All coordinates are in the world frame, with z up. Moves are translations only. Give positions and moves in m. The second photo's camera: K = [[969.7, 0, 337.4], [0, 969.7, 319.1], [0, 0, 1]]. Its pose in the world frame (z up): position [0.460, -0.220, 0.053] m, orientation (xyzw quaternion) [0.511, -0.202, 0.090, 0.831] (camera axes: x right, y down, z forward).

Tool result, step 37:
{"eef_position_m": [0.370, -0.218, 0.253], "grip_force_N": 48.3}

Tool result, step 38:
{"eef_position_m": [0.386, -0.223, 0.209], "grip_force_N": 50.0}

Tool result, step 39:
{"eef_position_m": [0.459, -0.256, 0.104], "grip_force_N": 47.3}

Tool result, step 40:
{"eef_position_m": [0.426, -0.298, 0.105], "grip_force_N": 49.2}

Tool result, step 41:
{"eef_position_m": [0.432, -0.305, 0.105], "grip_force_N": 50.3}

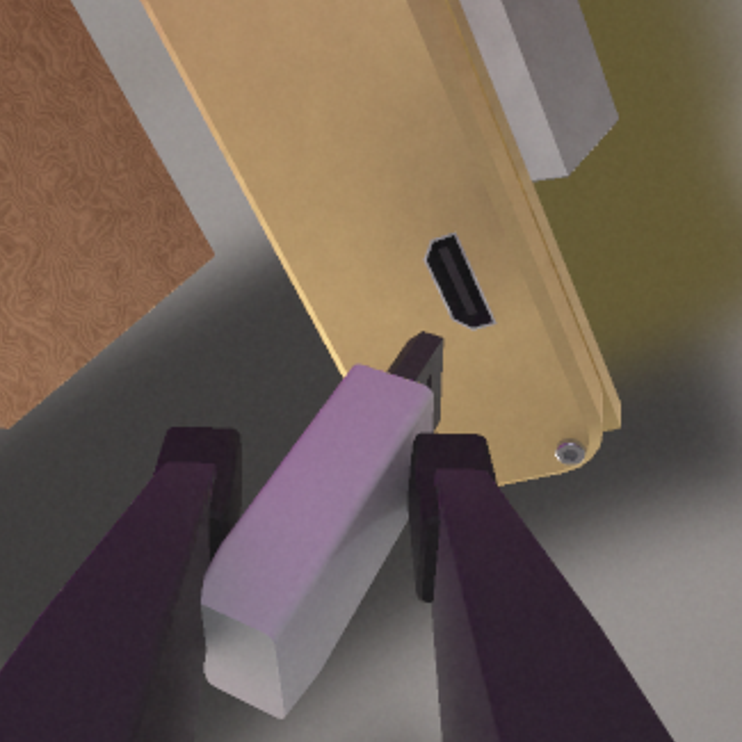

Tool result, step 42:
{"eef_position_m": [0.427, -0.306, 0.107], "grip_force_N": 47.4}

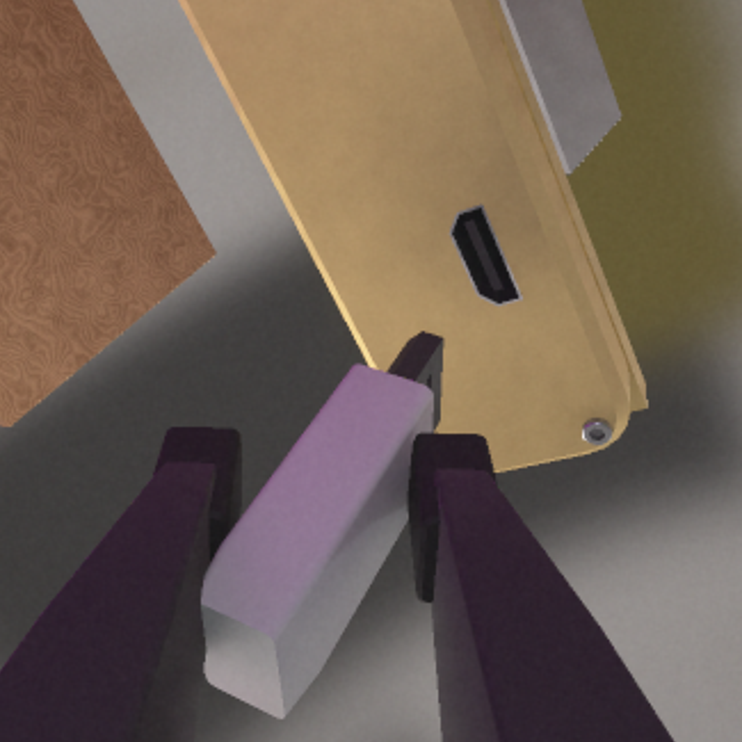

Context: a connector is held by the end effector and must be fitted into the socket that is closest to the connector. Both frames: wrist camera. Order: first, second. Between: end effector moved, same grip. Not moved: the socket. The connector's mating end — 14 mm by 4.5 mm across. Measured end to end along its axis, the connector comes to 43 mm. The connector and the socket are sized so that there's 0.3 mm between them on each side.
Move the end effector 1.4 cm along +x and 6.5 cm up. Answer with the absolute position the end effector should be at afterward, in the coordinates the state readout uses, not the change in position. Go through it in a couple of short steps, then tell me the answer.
Now at [0.427, -0.306, 0.107]
Move by [0.014, 0.000, 0.065]
x: 0.427 + 0.014 = 0.441
y: -0.306 + 0.000 = -0.306
z: 0.107 + 0.065 = 0.172
Answer: [0.441, -0.306, 0.172]
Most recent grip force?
47.4 N
